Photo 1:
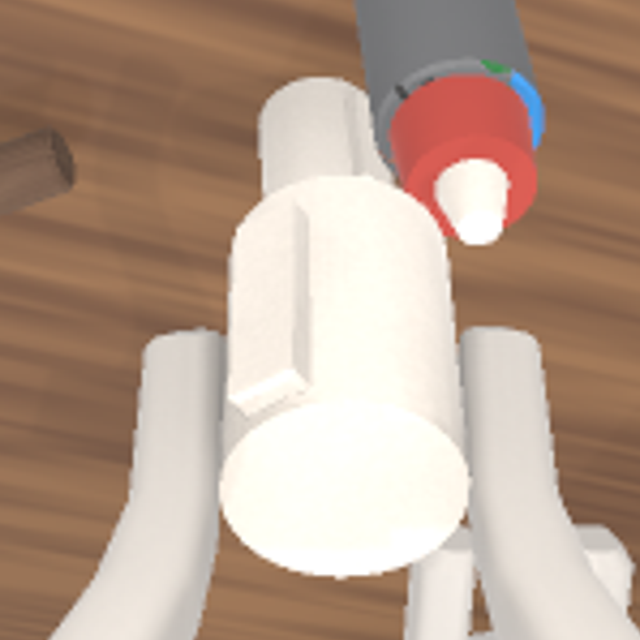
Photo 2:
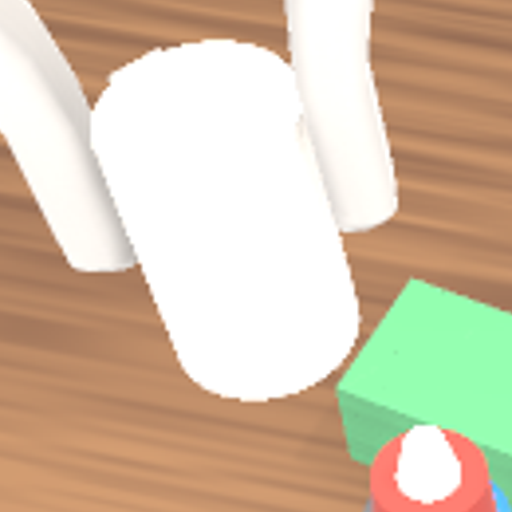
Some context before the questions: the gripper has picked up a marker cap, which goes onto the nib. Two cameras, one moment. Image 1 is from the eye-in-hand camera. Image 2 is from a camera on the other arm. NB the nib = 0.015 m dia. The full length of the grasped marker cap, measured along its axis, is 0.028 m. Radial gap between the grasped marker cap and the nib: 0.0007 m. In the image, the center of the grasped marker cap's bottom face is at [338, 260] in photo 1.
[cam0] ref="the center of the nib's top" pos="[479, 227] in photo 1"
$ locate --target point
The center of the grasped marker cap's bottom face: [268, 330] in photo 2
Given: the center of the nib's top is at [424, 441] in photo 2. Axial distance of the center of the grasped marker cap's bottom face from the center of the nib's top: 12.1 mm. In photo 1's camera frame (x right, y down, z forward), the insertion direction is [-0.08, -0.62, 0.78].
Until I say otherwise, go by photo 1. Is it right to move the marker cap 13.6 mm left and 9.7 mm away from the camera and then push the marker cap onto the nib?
No. That move goes the wrong way. Tilt the marker cap's back end 3.0 degrees right and 3.3 degrees away from the camera, pivoting on its leading end. Move the marker cap 13.6 mm right and 9.7 mm away from the camera. Then guide it straight on.
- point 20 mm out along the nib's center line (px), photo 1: [510, 373]
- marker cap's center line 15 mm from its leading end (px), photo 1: [341, 373]
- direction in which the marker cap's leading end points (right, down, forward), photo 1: [-0.02, -0.58, 0.81]
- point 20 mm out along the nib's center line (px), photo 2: [406, 319]
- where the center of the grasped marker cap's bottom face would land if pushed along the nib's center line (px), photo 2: [287, 402]
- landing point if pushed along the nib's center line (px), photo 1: [329, 175]
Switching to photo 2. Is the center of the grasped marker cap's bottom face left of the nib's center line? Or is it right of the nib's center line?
left
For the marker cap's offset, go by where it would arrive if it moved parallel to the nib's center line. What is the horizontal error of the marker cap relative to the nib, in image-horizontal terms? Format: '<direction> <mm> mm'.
left 14.1 mm
